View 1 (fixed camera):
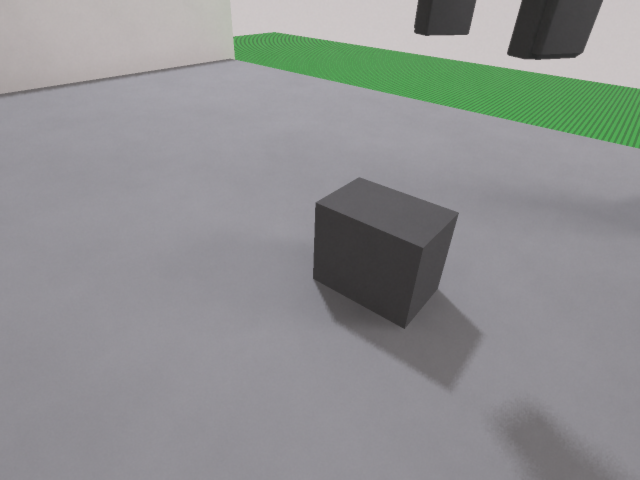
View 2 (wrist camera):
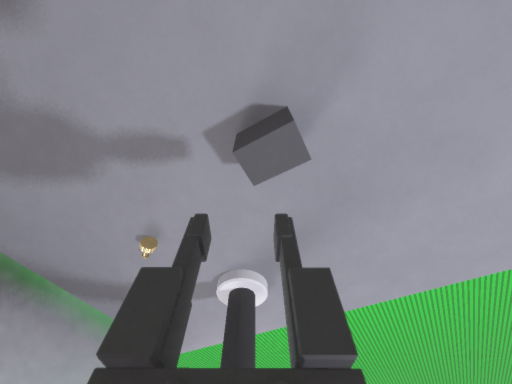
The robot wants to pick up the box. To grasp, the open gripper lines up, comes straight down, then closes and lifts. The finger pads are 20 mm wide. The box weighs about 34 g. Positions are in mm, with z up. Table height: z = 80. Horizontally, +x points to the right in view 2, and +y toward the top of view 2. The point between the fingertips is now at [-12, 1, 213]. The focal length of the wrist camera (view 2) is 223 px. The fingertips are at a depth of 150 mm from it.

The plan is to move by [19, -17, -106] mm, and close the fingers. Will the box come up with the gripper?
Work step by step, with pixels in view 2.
Open fingertips: [245, 173] and [284, 173]
Their height above the table: 27 mm
Way in: clear.
The fingers overlap it by 26 mm from their tips.
They meet a corner or a slope.
That's too steep for friction to hold.
Answer: No

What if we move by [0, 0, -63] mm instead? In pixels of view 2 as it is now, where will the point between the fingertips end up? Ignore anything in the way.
[245, 179]

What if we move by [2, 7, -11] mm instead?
[244, 208]
